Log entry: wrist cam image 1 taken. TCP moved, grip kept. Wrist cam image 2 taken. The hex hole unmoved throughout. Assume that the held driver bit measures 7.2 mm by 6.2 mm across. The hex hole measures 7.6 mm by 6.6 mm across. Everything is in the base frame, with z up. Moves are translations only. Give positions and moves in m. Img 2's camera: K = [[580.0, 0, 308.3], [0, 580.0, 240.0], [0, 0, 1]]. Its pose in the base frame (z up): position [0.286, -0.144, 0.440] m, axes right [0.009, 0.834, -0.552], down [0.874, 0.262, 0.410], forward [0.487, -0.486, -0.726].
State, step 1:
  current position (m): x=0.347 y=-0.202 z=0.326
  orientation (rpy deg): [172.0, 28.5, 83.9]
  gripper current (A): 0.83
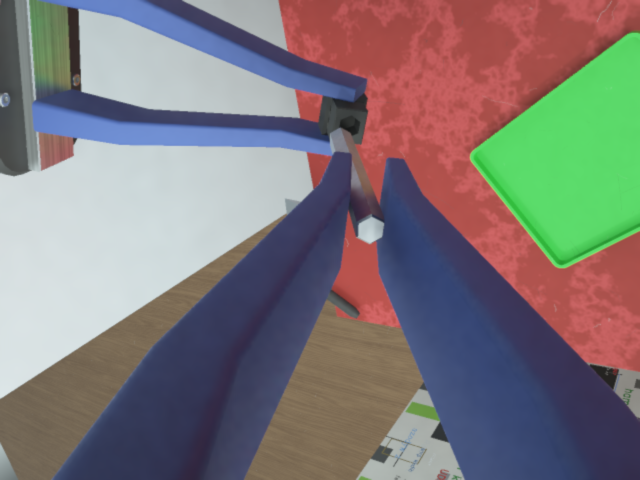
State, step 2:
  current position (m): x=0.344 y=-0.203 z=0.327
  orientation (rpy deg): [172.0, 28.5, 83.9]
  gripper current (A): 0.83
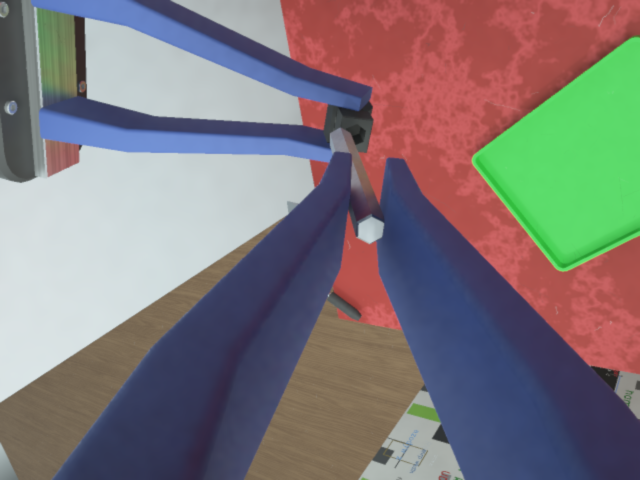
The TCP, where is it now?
x=0.344 y=-0.203 z=0.327
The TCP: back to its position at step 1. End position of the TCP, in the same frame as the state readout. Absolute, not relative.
x=0.347 y=-0.202 z=0.326
